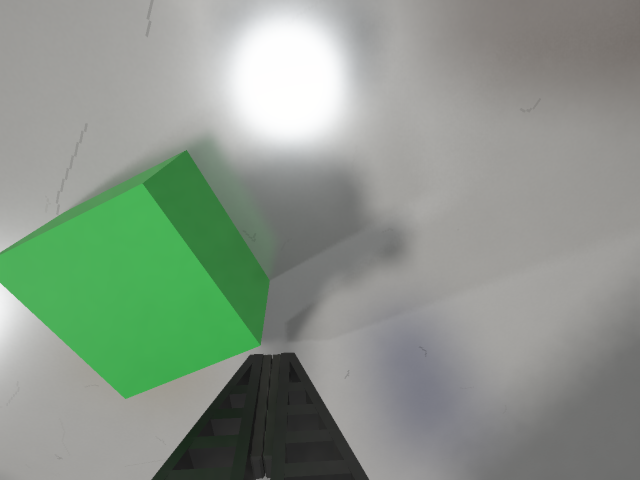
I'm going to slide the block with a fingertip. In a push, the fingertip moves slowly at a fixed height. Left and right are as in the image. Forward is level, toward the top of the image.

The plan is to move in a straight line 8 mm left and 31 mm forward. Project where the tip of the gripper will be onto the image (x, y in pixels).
(232, 269)

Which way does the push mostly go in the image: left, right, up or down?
up

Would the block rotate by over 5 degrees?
Yes
